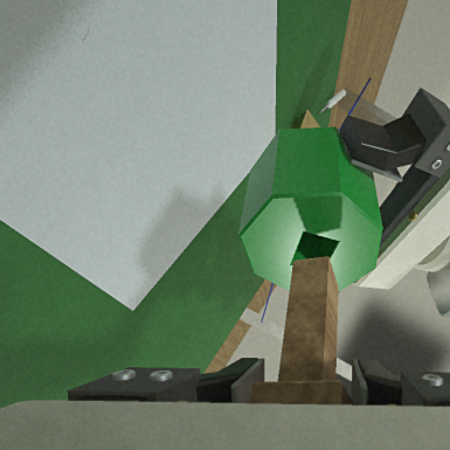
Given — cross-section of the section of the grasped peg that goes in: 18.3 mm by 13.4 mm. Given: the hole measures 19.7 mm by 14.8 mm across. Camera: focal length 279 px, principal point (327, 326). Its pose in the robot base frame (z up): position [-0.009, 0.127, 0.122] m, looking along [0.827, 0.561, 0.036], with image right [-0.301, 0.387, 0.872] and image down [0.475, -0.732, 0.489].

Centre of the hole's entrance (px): (313, 253)
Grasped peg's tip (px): (317, 272)
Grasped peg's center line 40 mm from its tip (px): (310, 370)
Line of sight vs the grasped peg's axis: 51 degrees
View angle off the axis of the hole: 46 degrees
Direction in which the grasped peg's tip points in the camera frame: [0.04, -0.88, 0.48]
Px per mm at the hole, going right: 2.3
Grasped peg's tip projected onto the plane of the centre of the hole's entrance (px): (317, 246)
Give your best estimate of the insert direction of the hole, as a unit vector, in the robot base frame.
[0.00, 0.90, -0.43]
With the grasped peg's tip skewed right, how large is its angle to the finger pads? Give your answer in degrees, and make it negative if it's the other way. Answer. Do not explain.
1
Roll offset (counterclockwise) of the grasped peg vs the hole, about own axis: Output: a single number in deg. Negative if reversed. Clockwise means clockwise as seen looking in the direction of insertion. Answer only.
33
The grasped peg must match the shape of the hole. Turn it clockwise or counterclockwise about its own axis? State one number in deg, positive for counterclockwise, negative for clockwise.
-33
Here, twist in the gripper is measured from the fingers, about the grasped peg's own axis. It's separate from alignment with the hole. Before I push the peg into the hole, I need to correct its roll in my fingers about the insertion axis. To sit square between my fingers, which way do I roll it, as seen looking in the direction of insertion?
Clockwise
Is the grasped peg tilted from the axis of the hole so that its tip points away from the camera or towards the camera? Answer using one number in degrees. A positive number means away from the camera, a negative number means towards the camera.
-1
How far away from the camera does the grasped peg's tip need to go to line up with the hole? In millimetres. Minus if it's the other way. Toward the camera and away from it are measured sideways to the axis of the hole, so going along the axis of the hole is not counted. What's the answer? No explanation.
4
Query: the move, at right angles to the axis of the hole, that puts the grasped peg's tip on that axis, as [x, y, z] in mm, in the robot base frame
[4.7, -0.1, -0.2]
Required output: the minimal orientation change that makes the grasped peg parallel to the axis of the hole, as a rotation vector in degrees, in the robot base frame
[-3, -1, -2]
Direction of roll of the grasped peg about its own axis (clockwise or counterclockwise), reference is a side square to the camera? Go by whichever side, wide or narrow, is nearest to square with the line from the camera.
Counterclockwise
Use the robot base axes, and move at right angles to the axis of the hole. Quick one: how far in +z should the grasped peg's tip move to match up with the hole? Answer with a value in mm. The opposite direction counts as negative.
0
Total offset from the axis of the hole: 5 mm
